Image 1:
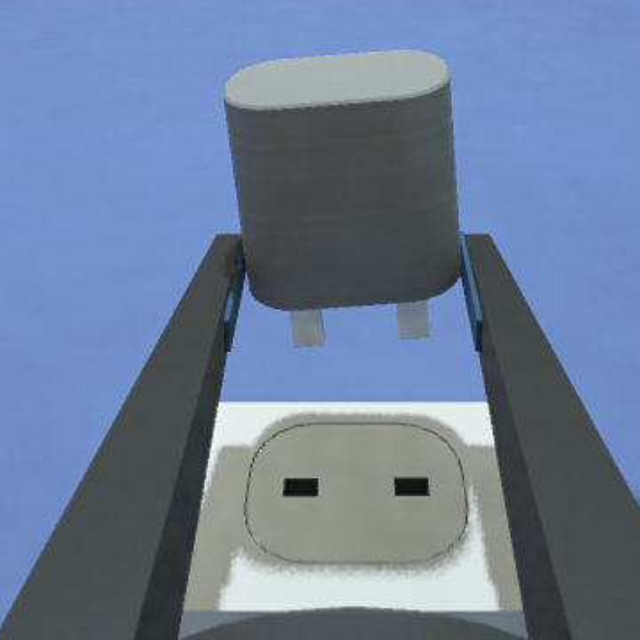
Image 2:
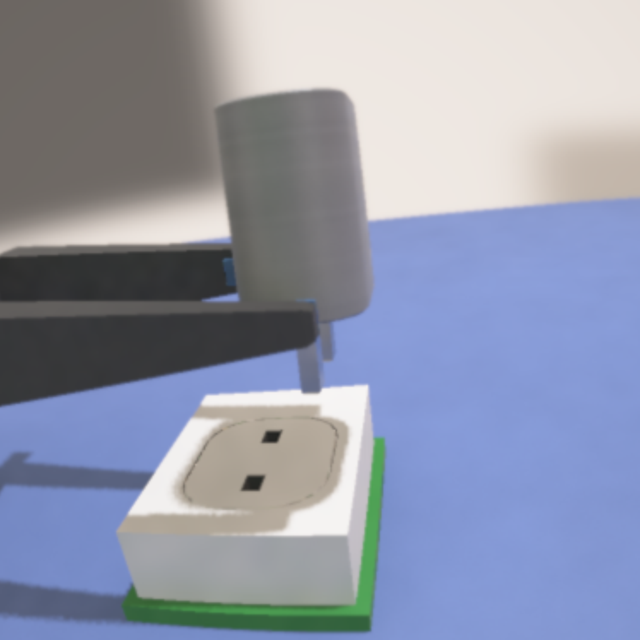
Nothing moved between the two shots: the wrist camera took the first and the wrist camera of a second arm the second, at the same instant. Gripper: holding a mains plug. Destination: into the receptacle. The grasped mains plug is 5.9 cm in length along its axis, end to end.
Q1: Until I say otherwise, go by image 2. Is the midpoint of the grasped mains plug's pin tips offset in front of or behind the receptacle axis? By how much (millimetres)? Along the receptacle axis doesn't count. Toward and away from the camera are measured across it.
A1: 5.1 mm in front
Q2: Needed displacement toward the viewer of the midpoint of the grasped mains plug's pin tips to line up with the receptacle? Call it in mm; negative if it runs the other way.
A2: -5.1
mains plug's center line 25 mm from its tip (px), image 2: x=308, y=261
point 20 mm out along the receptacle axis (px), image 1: x=356, y=403
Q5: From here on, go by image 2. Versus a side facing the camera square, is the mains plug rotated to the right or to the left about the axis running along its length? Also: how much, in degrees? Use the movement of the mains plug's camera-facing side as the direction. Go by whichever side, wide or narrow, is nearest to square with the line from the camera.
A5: 9° left
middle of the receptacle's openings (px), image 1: x=356, y=486
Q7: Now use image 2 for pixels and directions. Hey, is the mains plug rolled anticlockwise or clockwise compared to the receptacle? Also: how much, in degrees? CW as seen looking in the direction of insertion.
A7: 0°
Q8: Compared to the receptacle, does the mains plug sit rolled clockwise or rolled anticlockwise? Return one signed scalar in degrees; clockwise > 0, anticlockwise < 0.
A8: 0
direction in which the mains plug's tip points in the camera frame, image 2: [0.12, 0.97, 0.21]
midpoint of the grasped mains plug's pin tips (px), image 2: x=320, y=373
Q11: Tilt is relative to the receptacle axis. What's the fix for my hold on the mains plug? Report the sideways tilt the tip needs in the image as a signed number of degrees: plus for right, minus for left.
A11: 2°
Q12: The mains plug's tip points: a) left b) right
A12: a
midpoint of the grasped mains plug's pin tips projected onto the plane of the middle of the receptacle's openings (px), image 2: x=331, y=457
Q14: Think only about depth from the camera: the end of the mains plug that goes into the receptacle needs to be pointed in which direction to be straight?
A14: Away from the camera
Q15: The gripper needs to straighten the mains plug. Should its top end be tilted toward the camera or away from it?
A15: toward
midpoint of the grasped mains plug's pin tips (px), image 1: x=361, y=337
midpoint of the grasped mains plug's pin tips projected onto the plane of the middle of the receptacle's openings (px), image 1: x=361, y=423
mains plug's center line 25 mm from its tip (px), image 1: x=351, y=231
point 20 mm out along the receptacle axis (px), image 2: x=249, y=383
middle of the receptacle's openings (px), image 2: x=263, y=458
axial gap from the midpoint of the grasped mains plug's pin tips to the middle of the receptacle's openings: 21.9 mm
